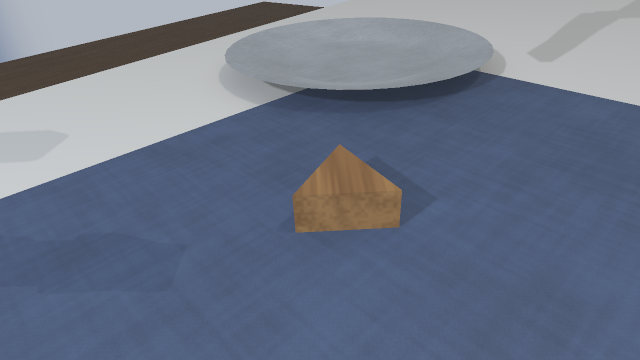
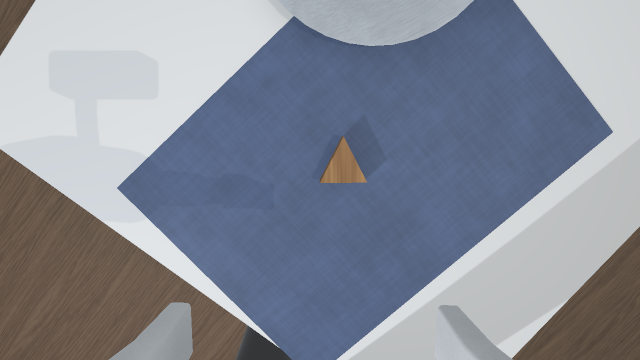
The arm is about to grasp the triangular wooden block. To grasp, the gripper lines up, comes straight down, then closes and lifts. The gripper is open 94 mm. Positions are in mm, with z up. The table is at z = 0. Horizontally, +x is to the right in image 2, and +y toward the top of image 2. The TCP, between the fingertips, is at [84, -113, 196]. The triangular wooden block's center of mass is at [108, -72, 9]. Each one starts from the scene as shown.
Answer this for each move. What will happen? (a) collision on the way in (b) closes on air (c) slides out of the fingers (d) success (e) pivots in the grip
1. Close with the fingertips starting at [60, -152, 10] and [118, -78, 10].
a
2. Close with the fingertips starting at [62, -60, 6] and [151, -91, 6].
d
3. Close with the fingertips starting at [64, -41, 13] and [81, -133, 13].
b
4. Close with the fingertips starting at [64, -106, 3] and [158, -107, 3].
b
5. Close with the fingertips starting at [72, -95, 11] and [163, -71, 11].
d
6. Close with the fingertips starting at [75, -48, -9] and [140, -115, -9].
a
